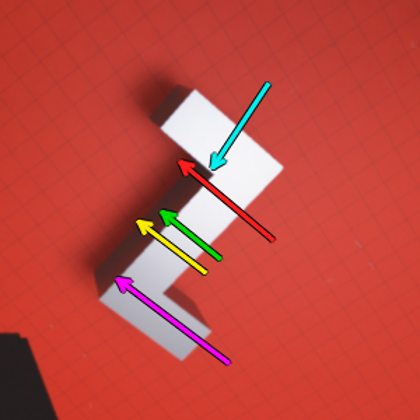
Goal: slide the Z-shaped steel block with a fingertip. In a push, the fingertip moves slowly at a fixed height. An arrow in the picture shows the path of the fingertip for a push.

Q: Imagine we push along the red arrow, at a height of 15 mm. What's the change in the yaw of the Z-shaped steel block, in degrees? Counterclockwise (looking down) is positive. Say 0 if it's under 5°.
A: 35
